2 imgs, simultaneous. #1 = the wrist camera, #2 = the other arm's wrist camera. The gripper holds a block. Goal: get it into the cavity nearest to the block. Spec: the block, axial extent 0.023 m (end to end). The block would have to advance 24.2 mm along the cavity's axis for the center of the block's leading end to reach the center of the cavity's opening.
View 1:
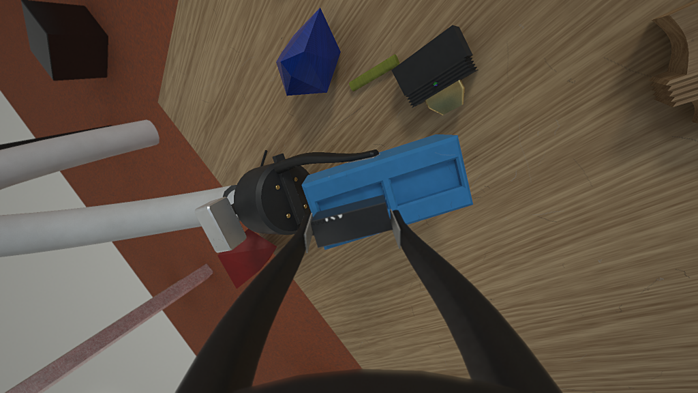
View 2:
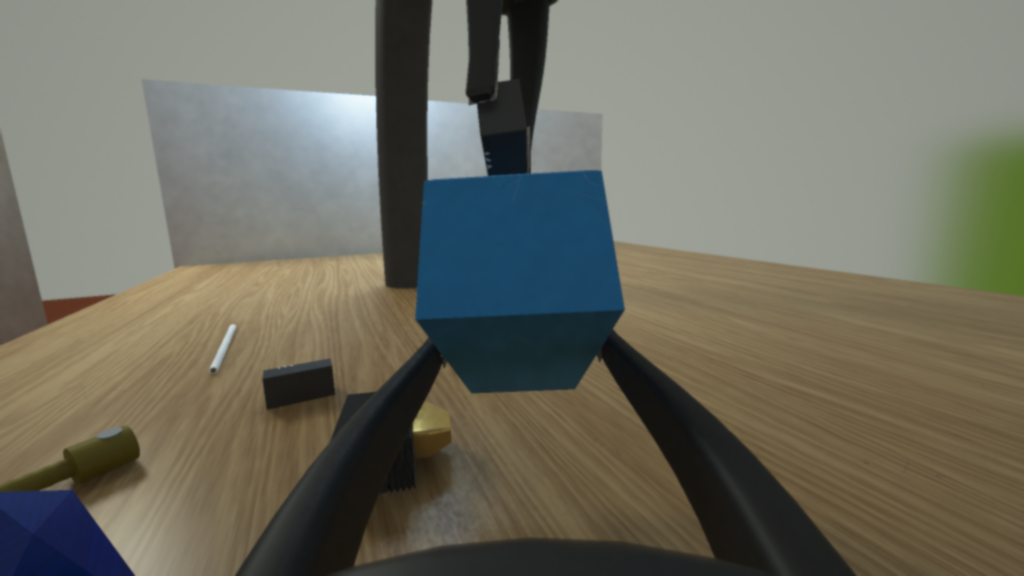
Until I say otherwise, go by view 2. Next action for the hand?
Tilt the block's rear end 4° to the right and 6° away from the viewer, pivoting on its leading end. Then push it straight in.
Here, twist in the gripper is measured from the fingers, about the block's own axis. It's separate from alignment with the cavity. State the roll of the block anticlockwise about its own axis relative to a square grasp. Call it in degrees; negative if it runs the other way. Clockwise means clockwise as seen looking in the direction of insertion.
+13
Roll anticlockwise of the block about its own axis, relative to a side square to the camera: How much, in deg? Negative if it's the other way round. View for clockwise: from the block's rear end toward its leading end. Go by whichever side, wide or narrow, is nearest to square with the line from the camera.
+1
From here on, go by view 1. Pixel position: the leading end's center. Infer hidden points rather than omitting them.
(353, 215)
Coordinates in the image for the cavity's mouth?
(353, 206)
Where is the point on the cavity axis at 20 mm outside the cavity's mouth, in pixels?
(355, 214)
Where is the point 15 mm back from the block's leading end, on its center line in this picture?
(351, 221)
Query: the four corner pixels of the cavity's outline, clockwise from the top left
(317, 203), (381, 182), (389, 209), (326, 229)
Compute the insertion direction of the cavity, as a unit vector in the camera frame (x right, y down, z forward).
[-0.02, -0.21, 0.98]
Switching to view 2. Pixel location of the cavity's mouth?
(513, 224)
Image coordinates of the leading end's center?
(507, 170)
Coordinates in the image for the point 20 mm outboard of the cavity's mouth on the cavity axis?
(511, 180)
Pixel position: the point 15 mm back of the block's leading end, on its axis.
(503, 138)
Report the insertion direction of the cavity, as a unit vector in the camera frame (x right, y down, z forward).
[0.03, 0.91, -0.42]
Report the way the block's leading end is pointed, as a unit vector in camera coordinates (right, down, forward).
[0.11, 0.94, -0.33]
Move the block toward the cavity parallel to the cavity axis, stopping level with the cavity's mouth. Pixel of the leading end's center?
(509, 223)
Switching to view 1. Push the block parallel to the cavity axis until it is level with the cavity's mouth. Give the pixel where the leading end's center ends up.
(351, 205)
